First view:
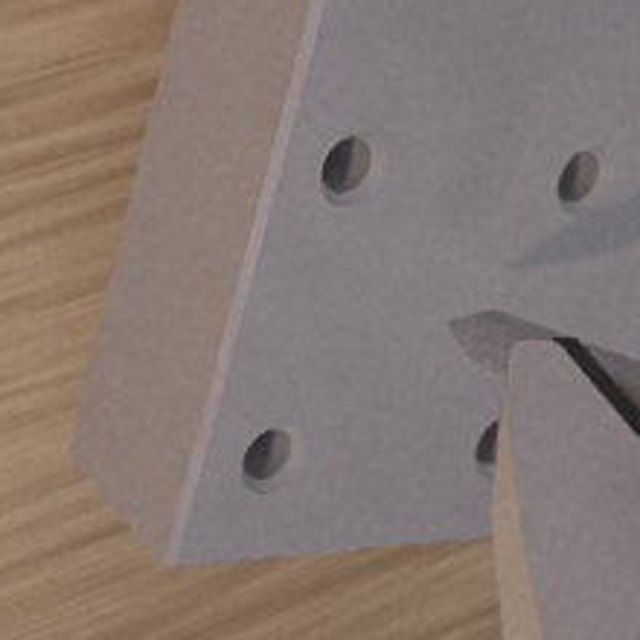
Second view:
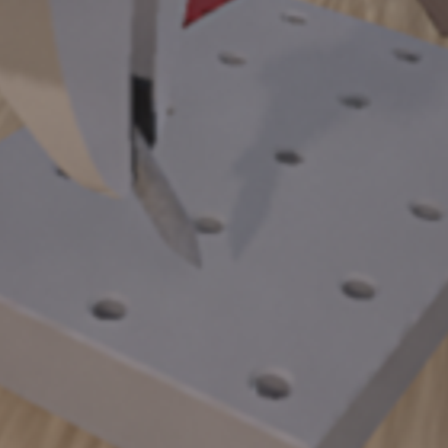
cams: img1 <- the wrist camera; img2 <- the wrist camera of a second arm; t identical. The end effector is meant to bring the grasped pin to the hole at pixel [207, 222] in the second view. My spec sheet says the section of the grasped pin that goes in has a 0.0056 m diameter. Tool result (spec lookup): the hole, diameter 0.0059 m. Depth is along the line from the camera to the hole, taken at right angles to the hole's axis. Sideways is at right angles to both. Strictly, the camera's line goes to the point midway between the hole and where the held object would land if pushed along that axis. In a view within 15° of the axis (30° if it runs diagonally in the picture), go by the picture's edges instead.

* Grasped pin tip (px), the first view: [451, 324]
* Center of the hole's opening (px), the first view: [585, 180]
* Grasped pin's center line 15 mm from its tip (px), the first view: [533, 358]
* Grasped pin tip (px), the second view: [199, 267]
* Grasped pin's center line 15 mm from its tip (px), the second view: [162, 206]
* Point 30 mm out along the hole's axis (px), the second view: [220, 78]
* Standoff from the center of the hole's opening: 8.4 mm
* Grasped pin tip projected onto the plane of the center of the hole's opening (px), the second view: [196, 307]
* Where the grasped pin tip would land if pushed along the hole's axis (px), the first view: [389, 282]
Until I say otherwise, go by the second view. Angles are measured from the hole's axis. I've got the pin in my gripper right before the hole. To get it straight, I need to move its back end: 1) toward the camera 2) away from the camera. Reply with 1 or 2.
2
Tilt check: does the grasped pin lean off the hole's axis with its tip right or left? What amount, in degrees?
25.8 degrees right
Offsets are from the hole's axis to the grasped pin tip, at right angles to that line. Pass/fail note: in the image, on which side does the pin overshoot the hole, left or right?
Left
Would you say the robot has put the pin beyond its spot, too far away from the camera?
No
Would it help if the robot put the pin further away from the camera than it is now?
Yes
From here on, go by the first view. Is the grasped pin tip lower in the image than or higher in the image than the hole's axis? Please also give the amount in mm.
19.2 mm lower
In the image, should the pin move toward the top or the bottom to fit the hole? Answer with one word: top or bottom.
top
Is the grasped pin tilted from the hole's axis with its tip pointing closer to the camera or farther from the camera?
Farther
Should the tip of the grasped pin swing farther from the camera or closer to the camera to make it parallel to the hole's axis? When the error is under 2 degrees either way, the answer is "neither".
Closer
